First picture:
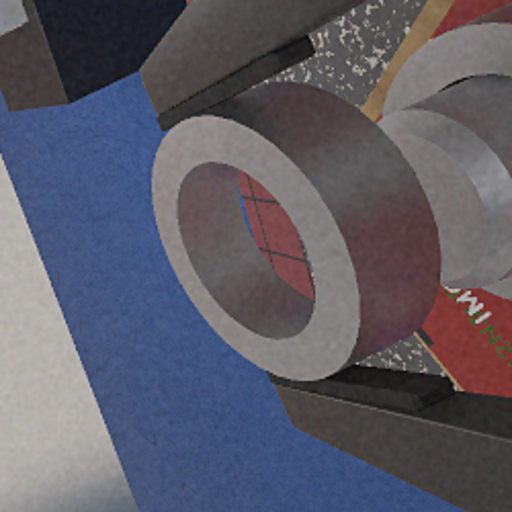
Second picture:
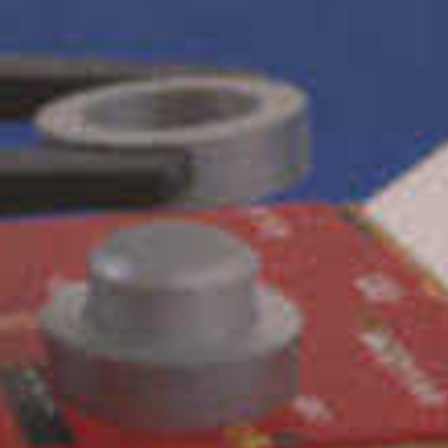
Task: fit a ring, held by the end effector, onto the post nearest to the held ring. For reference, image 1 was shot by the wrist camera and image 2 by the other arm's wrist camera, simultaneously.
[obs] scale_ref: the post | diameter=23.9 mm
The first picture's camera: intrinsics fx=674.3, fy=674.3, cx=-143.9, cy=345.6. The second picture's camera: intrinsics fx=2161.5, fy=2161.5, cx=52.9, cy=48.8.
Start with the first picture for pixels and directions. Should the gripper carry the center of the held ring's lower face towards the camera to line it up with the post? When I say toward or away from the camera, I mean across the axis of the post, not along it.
Yes

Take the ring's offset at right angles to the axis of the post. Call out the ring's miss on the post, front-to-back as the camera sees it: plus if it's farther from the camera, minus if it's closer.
+1 mm

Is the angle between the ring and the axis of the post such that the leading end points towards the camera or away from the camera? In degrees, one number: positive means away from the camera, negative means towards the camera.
5

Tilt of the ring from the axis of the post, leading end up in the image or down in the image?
Up

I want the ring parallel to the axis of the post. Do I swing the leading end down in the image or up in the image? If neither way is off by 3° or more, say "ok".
ok
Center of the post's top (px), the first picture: (413, 208)
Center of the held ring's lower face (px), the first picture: (306, 219)
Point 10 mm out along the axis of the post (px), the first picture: (334, 243)
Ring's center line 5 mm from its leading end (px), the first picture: (271, 236)
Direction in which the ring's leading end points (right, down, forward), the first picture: [0.90, -0.43, -0.01]
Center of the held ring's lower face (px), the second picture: (176, 176)
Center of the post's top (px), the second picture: (172, 245)
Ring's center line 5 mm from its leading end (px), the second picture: (173, 141)
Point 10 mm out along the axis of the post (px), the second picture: (173, 176)
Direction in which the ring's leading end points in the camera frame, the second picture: [0.09, 0.98, 0.20]
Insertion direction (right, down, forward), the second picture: [0.00, 0.97, 0.25]
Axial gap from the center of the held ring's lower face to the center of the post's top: 11 mm
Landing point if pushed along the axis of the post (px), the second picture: (175, 255)
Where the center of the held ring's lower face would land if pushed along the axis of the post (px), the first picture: (394, 181)

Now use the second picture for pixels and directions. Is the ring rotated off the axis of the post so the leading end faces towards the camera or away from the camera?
Towards

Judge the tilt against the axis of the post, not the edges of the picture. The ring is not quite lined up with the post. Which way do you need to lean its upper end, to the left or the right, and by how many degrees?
To the right, 5°

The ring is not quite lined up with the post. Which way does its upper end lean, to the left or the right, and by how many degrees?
To the left, 5°
